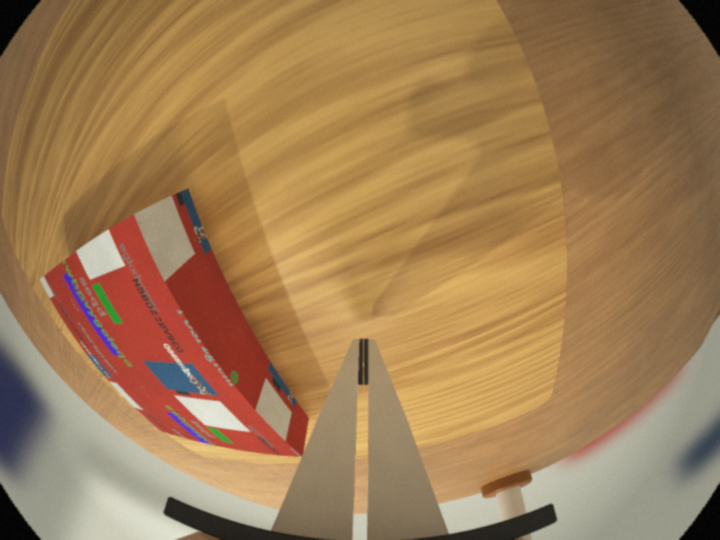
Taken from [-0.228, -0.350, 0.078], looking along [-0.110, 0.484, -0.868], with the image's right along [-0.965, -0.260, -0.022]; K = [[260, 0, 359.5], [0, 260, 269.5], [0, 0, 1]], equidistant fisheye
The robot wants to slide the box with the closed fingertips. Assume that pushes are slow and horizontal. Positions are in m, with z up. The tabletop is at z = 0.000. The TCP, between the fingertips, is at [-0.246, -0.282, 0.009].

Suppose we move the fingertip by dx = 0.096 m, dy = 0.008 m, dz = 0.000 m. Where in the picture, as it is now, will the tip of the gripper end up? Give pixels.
[149, 295]

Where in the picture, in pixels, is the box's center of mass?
[158, 361]

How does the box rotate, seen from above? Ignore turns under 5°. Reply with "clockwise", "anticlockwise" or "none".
anticlockwise

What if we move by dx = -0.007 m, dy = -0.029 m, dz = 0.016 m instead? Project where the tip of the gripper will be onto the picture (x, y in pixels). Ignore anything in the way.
[417, 317]

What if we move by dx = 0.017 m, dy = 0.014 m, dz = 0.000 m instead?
[313, 356]
